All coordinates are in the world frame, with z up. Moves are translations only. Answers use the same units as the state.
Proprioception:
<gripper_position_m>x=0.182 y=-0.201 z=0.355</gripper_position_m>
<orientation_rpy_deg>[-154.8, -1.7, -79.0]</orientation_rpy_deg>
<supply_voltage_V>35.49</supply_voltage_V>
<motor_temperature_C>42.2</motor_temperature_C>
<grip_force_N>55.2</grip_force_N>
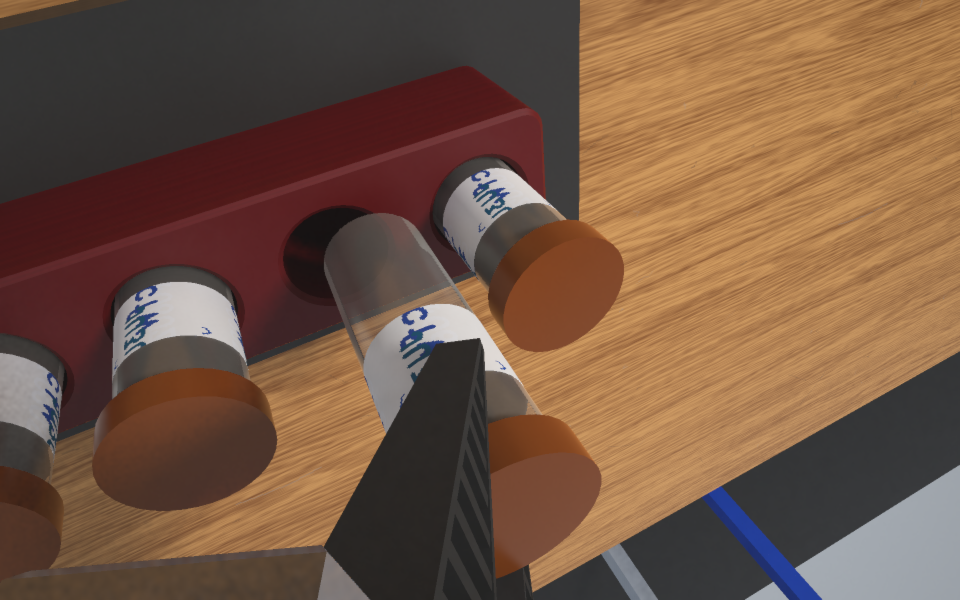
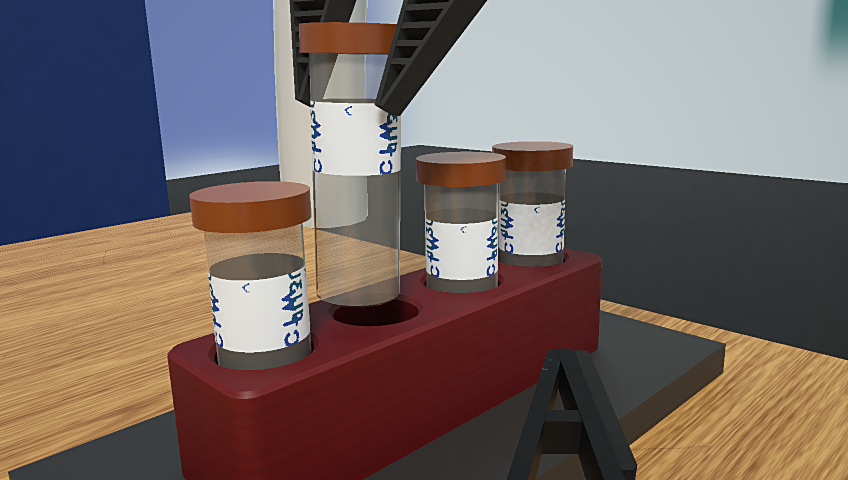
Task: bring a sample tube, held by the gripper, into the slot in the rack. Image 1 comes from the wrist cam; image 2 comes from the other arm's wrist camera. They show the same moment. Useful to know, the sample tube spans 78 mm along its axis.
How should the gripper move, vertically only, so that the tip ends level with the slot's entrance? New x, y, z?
x=0.182 y=-0.201 z=0.348
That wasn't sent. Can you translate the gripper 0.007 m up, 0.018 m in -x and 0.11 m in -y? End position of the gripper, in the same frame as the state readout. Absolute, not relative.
x=0.164 y=-0.311 z=0.362
